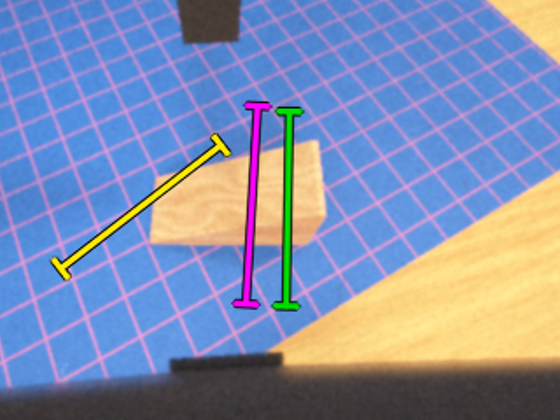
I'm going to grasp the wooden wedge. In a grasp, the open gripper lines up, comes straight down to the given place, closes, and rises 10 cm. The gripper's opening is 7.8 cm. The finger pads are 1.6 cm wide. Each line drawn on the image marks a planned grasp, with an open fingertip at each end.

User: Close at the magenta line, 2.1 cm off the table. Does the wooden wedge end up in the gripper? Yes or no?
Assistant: Yes
